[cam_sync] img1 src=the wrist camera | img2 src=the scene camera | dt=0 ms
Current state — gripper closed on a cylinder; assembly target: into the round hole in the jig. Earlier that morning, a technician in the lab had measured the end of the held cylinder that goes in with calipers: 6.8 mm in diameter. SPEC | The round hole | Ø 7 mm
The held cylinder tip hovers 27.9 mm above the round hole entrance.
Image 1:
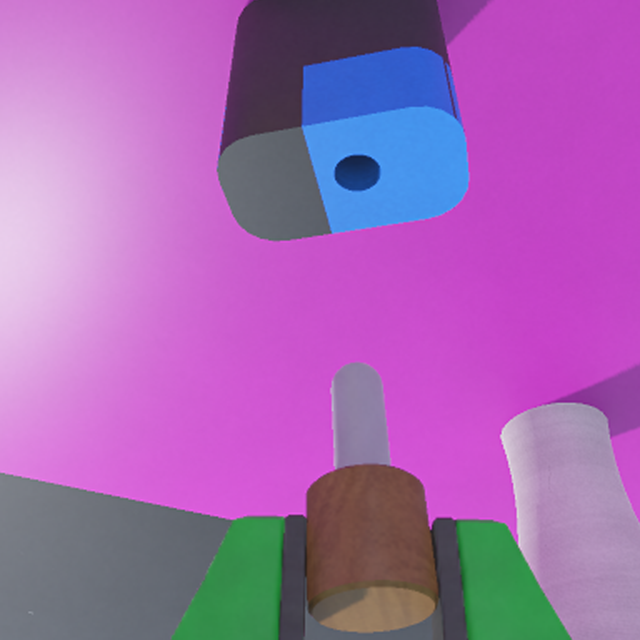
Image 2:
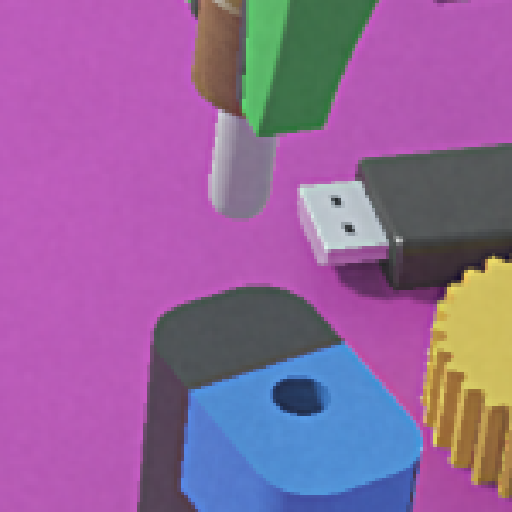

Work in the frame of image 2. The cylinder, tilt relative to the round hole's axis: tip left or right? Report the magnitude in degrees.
1.7° left

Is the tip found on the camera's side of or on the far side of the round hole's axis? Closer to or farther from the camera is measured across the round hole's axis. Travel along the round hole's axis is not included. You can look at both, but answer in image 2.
Camera's side

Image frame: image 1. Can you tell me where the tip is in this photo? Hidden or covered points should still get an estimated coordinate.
(355, 367)

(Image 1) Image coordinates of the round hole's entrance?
(357, 173)

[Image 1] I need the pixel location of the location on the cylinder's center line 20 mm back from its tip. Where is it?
(365, 507)

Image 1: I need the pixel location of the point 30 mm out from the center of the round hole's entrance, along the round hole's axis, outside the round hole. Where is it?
(366, 333)

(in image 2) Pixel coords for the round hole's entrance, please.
(300, 396)

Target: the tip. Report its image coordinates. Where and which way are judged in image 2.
(236, 213)

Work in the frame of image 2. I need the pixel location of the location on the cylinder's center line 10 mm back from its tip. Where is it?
(246, 142)

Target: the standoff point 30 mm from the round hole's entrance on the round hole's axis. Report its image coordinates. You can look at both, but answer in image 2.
(325, 191)

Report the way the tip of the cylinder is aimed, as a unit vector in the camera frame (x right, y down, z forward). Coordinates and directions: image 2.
[-0.06, 0.73, 0.68]

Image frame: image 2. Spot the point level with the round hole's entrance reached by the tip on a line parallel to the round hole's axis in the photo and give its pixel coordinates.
(216, 403)

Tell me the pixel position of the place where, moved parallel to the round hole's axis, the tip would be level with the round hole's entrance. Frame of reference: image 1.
(349, 222)

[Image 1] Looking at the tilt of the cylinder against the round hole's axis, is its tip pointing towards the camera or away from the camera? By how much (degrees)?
1.1° away
